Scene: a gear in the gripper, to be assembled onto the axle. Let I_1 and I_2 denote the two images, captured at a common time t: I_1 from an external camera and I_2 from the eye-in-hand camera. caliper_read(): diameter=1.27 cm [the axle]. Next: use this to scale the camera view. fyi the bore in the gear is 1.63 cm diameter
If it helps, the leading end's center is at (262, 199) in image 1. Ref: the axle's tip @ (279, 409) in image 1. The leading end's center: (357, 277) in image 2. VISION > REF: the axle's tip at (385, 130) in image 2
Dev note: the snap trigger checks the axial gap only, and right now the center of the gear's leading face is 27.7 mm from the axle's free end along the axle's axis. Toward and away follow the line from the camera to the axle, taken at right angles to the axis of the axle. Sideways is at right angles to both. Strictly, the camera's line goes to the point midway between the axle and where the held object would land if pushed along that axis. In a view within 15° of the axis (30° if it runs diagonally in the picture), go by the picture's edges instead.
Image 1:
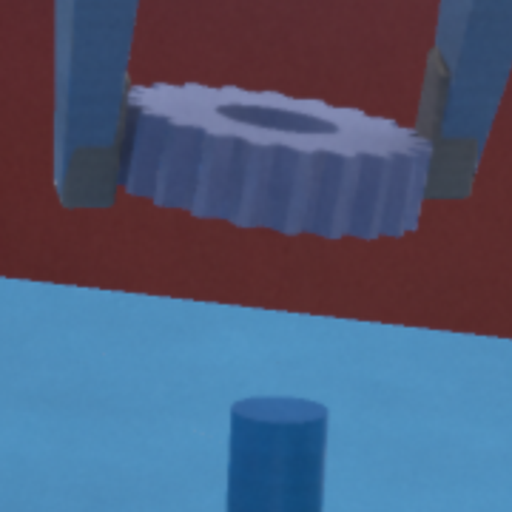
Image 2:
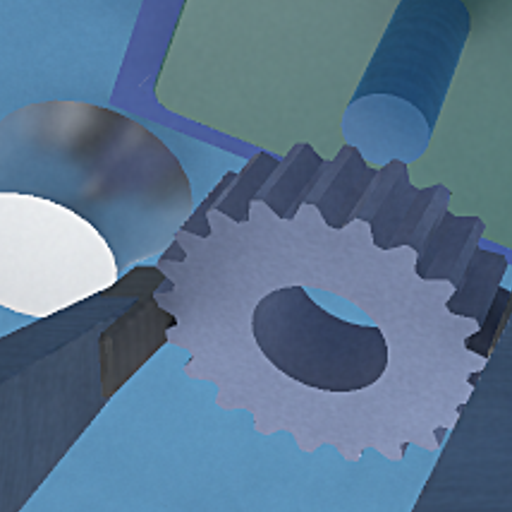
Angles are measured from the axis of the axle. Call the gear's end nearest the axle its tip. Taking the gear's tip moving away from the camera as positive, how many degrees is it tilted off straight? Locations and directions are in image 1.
-2°
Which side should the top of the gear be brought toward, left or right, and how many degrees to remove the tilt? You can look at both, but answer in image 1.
Left, 8°
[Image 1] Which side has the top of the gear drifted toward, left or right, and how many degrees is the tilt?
Right, 8°
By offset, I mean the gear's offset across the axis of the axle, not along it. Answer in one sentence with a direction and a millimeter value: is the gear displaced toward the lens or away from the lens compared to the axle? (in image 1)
It is displaced 1.1 mm away from the lens.
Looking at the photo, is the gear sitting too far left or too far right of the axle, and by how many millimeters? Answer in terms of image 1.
Too far left, 3.7 mm
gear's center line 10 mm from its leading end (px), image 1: (276, 123)
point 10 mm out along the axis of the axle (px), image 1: (283, 335)
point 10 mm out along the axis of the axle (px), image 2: (367, 173)
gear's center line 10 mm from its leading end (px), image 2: (321, 337)
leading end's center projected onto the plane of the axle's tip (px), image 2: (409, 142)
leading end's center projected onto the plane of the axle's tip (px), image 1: (251, 405)
